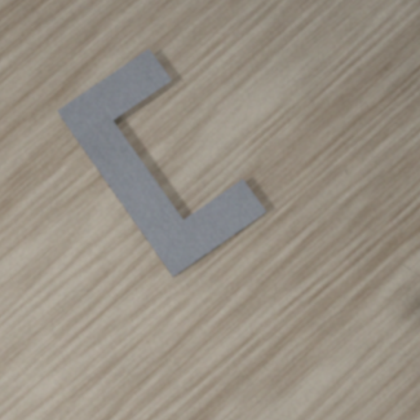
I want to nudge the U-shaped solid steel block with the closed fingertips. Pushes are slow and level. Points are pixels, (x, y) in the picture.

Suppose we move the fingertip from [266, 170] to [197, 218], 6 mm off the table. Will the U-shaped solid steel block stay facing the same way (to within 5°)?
No
